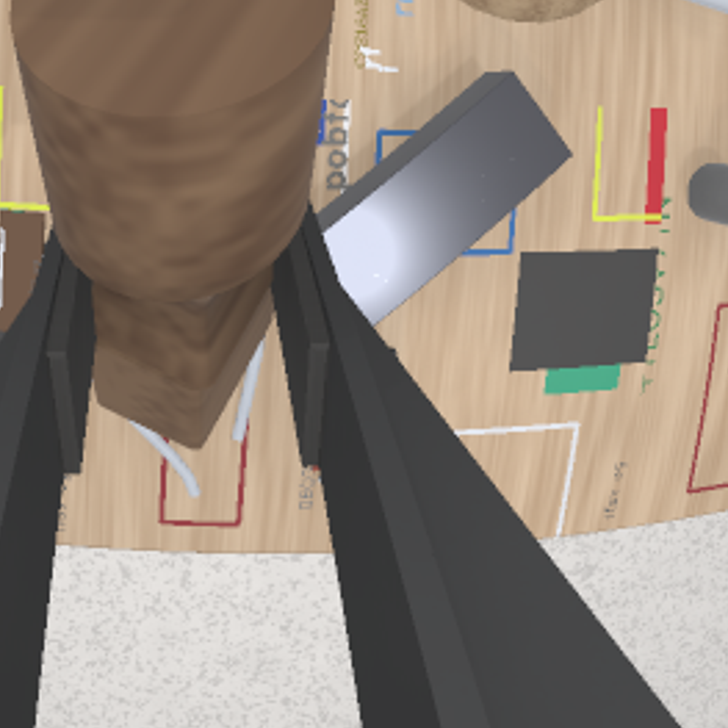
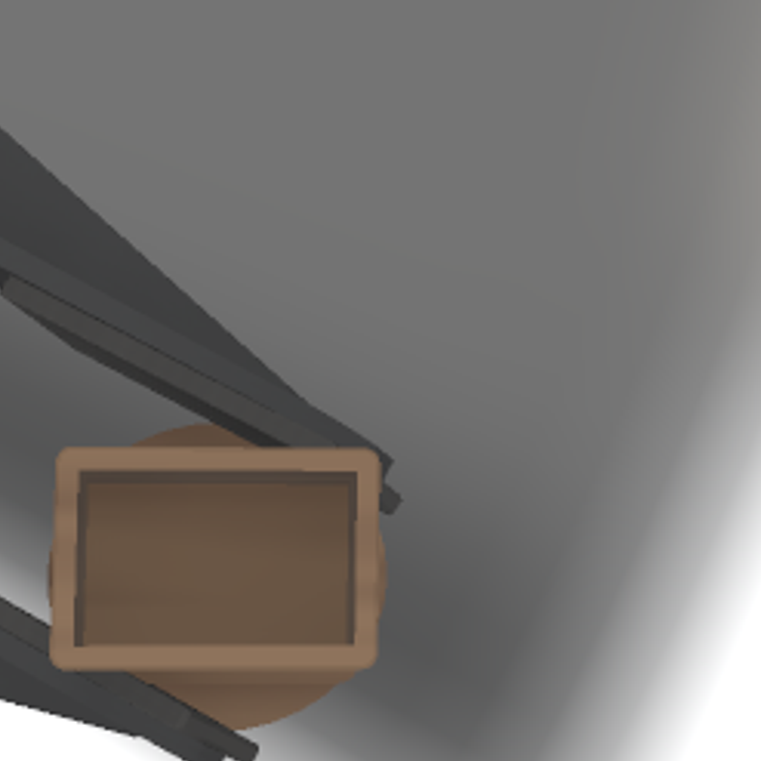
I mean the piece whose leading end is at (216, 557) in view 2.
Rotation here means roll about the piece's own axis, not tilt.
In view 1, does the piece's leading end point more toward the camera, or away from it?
away

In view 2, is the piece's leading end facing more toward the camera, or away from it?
toward

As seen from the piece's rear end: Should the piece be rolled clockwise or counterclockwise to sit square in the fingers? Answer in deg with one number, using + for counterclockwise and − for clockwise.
29
